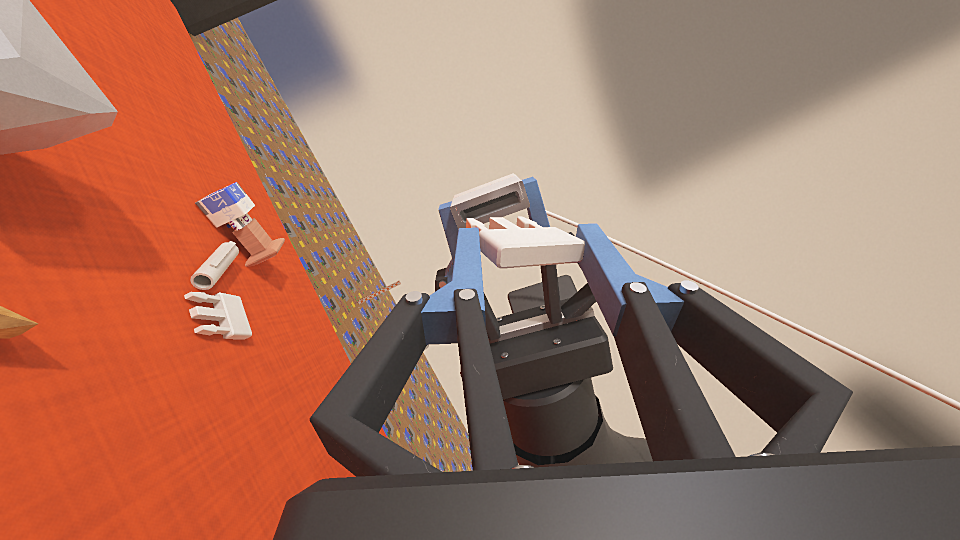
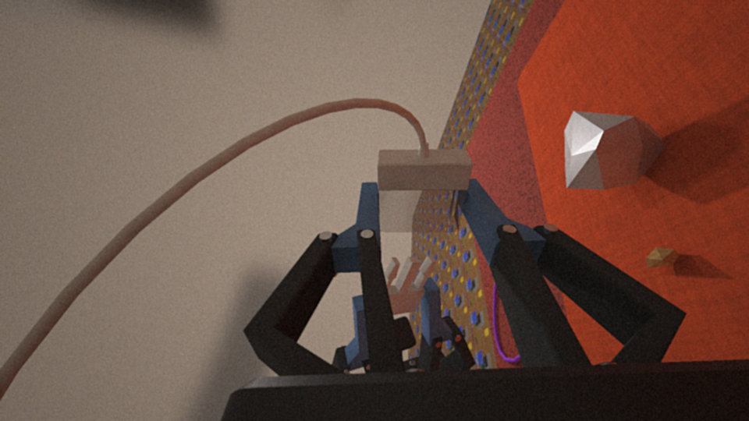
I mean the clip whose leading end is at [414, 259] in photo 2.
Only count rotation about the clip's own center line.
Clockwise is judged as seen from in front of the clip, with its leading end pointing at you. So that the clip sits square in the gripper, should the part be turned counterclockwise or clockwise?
Clockwise
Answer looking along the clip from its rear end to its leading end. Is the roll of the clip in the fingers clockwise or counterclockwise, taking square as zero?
Clockwise
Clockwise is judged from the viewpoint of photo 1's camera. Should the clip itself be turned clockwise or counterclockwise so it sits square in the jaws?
Counterclockwise
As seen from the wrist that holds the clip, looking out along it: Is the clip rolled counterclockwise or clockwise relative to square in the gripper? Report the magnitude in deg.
Clockwise, 5 degrees
